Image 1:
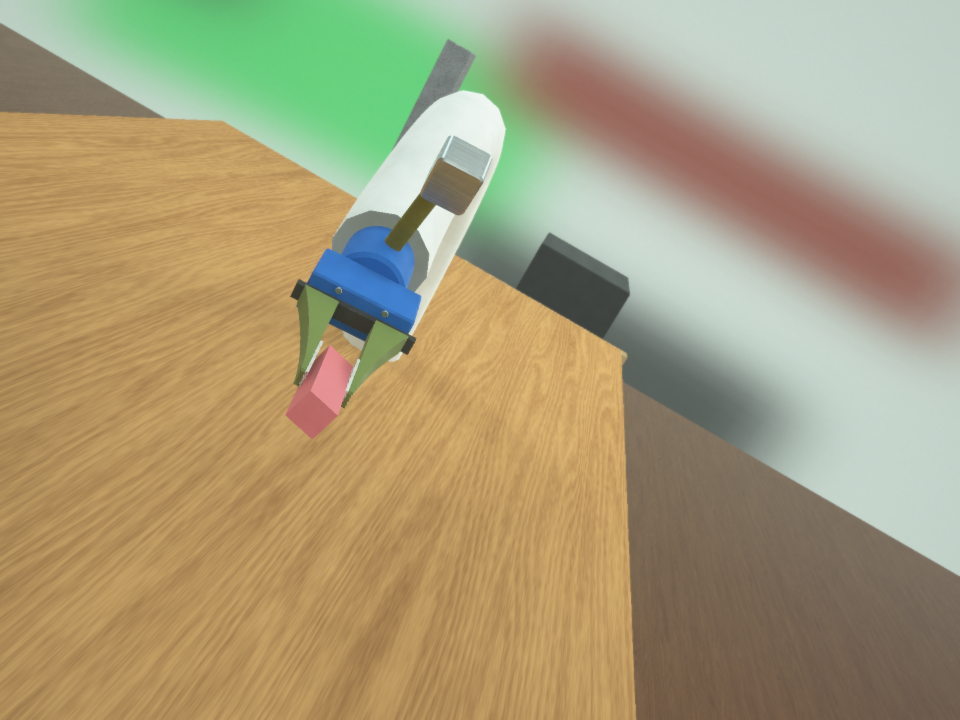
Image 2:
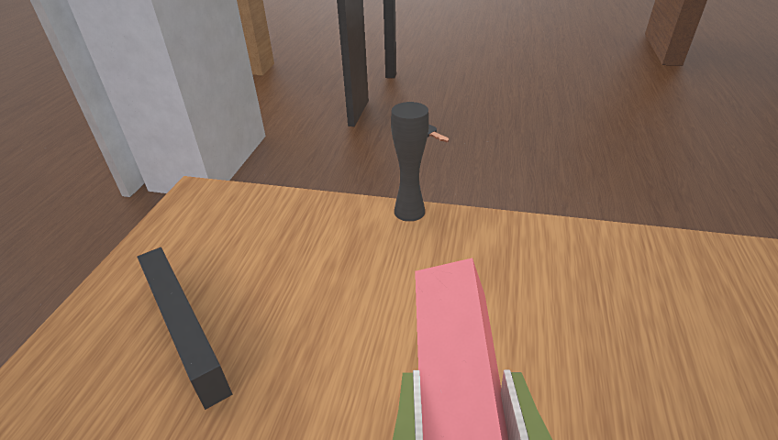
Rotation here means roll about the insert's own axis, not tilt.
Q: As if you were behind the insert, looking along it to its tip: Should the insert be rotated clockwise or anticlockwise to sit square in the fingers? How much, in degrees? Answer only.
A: clockwise, 18.0°
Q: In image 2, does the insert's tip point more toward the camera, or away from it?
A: away
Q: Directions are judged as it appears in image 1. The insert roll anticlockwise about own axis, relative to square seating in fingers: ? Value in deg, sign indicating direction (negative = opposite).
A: -18.0
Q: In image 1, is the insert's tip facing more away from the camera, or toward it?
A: toward
